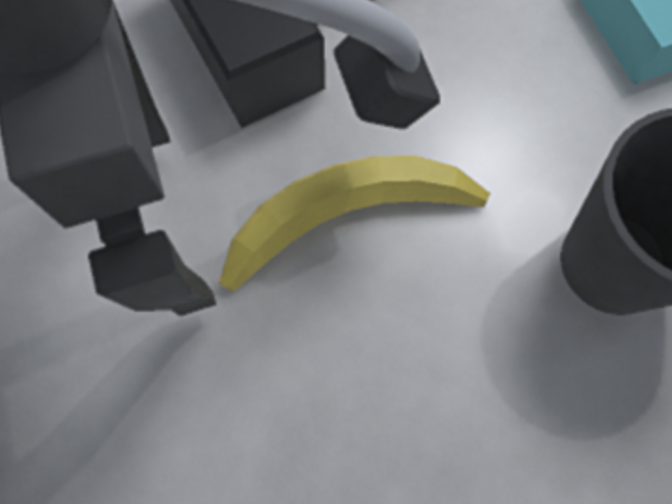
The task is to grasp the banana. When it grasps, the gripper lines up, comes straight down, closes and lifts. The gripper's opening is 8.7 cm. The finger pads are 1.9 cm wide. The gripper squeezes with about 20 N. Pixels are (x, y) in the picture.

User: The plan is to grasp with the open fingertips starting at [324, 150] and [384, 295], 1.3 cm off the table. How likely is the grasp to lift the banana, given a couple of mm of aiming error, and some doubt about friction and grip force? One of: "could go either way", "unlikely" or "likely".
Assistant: could go either way
